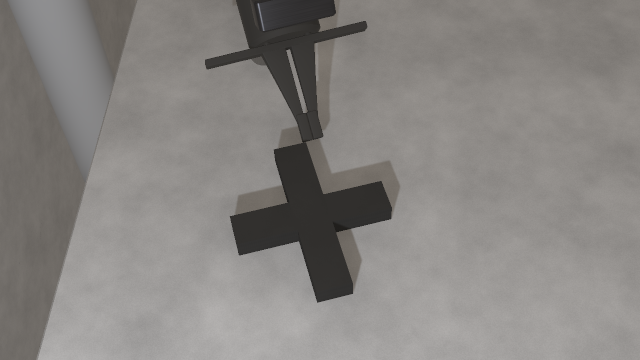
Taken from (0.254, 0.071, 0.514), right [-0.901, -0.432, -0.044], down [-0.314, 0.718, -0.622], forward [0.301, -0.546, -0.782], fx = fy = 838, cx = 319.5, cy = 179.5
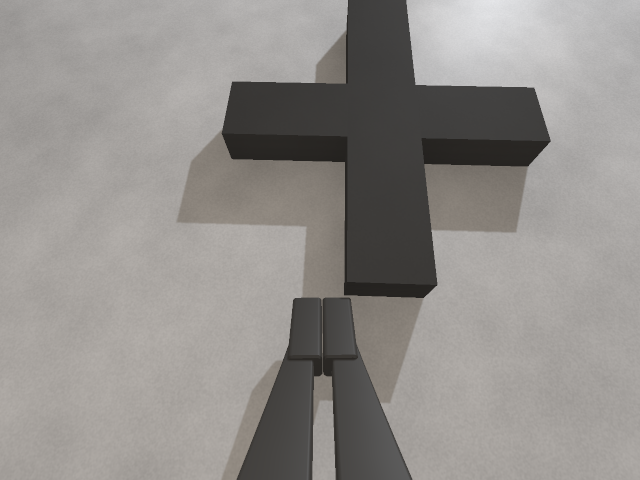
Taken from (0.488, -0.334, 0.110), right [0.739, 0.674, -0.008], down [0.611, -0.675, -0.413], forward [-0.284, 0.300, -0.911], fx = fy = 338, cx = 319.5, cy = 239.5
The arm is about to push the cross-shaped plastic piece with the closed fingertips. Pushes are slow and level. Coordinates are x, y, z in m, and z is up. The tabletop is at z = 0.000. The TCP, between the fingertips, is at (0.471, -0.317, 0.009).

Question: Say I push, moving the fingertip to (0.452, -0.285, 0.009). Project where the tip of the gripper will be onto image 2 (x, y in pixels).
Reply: (340, 201)

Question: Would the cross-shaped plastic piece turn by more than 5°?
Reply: No
